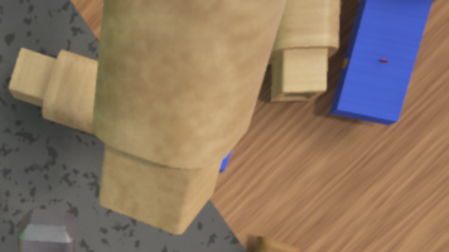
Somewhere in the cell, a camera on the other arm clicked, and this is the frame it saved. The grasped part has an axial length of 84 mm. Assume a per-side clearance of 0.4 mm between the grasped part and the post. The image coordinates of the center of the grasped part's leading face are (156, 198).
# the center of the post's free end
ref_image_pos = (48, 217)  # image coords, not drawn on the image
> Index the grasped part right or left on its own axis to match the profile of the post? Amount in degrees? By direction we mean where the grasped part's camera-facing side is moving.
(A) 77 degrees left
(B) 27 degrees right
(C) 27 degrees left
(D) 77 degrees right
B
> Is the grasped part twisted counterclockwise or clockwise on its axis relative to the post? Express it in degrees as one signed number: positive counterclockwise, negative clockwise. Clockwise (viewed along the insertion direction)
-27
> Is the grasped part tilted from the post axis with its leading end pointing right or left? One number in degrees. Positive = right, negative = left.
-2
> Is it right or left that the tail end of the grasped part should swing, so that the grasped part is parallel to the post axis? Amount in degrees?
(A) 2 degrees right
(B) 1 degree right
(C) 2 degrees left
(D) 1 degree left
C
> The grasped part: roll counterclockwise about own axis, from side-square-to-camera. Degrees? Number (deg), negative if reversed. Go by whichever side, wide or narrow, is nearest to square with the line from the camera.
-19
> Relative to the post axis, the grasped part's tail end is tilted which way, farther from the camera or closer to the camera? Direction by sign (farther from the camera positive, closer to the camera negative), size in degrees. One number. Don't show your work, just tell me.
-9
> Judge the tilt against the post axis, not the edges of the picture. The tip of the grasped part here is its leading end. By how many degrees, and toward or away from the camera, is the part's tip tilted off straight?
9 degrees, away from the camera.
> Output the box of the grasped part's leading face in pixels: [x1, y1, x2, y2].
[95, 164, 214, 237]
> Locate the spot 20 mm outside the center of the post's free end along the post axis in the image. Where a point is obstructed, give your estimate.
(49, 103)
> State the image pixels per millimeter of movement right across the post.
5.7
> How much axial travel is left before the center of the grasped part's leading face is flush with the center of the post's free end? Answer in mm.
4.4 mm
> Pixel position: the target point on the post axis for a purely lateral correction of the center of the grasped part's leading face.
(48, 194)
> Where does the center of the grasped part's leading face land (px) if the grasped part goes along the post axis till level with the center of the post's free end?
(153, 221)
